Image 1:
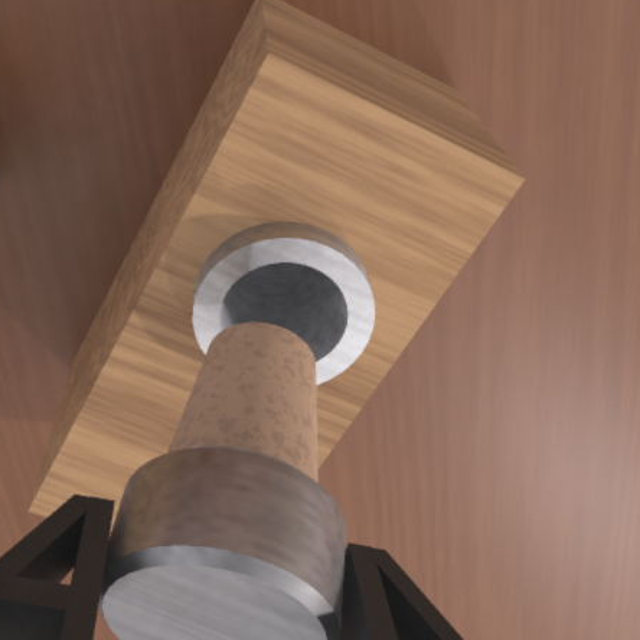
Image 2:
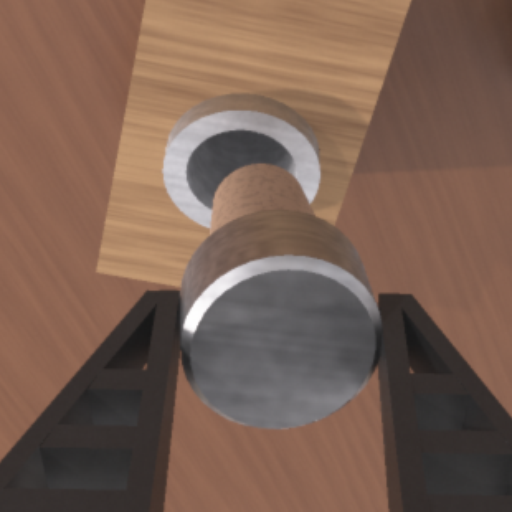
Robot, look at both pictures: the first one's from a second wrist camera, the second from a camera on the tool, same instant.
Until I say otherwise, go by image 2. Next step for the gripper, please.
Tilt the held stopper's rear end 5.7° left and 12.3° farther from the camera, pivoting on its tip. Shift the held stopper 2.7 mm left and 1.4 mm farther from the camera. Then slide it straight in.
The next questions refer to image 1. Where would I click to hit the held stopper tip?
[261, 361]
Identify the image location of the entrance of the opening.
[283, 318]
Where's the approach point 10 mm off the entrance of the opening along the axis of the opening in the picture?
[288, 368]
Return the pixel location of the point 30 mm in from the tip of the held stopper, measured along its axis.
[214, 623]
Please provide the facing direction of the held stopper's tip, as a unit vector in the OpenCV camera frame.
[0.15, -0.59, 0.80]
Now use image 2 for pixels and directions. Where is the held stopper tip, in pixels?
[259, 205]
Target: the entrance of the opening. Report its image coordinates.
[241, 174]
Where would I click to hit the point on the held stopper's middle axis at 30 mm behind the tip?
[283, 348]
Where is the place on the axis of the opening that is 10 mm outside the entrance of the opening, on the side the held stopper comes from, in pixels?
[238, 223]
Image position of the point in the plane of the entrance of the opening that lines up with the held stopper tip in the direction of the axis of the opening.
[260, 168]
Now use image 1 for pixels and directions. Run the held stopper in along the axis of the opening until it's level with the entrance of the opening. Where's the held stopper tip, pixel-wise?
[259, 322]
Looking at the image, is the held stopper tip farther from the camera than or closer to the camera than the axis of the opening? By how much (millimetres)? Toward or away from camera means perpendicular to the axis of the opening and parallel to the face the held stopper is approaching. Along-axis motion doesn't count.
farther, 0.3 mm
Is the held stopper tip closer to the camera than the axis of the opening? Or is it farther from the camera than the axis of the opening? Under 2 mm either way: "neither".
neither
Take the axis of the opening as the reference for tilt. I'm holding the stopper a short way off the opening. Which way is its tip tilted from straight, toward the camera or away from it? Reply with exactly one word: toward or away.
toward
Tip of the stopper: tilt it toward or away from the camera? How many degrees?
Away, 9.4°
